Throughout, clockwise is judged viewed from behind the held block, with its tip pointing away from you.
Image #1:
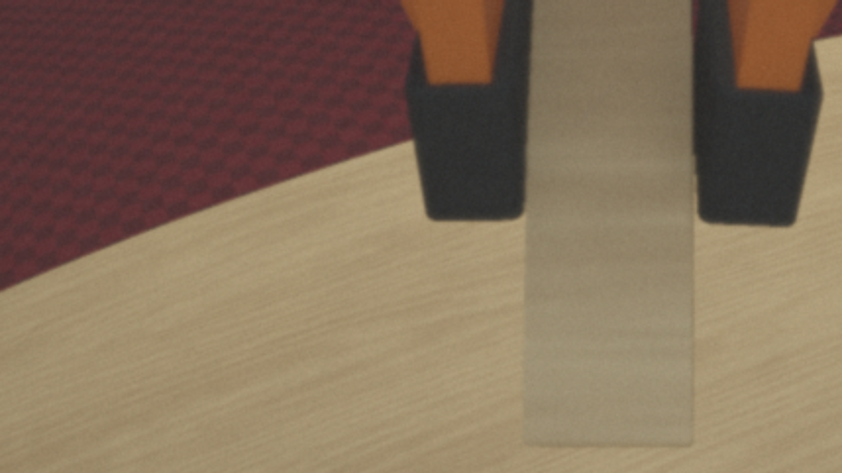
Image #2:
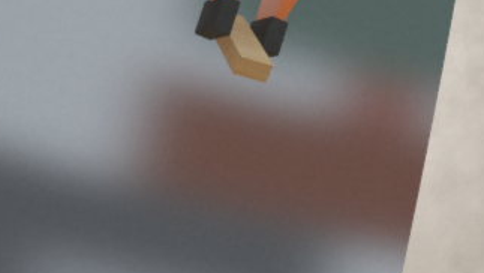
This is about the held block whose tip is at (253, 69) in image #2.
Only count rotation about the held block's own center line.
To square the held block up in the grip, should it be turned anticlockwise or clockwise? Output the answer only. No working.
Anticlockwise
